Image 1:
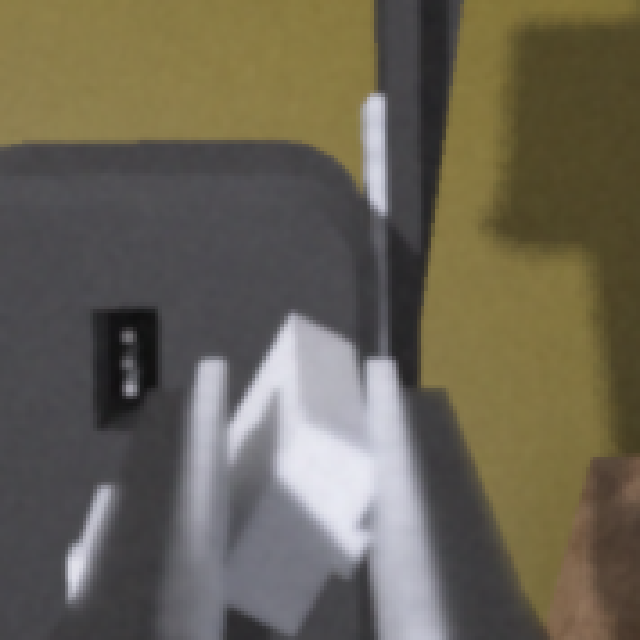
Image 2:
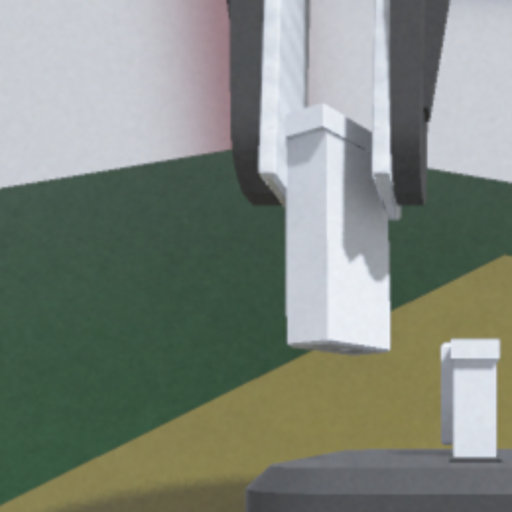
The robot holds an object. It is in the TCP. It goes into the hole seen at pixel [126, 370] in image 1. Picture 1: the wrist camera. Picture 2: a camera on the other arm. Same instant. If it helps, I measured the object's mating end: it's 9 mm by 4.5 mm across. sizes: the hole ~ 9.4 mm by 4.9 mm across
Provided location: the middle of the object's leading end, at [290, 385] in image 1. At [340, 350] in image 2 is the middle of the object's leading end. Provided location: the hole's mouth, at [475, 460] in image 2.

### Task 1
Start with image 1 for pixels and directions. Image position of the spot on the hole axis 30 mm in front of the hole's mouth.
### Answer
[56, 568]
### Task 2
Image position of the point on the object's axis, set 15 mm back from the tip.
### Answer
[296, 485]
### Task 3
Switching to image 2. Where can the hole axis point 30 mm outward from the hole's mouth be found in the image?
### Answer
[475, 142]
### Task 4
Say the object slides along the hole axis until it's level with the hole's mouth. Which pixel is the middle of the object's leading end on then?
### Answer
[339, 461]
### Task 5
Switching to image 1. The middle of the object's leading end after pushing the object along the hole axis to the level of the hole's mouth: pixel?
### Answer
[290, 337]
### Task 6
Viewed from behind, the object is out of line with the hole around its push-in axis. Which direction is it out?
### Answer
Clockwise
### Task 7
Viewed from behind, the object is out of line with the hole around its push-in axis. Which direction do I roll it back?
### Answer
Counterclockwise
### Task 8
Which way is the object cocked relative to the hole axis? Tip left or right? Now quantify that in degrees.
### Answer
1.6° left
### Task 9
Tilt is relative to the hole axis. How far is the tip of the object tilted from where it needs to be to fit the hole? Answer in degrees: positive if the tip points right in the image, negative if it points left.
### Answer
-1.6°
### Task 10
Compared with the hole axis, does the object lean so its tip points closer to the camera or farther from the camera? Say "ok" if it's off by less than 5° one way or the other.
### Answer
ok
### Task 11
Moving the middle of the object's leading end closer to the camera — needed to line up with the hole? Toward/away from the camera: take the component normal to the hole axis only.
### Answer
No
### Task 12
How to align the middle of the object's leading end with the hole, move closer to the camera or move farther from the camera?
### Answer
Farther
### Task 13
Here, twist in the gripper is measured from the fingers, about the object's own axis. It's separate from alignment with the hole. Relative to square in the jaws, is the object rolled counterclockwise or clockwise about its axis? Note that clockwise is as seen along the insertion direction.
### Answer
Clockwise
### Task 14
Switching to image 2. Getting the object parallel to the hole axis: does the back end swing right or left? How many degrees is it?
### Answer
1.3° right
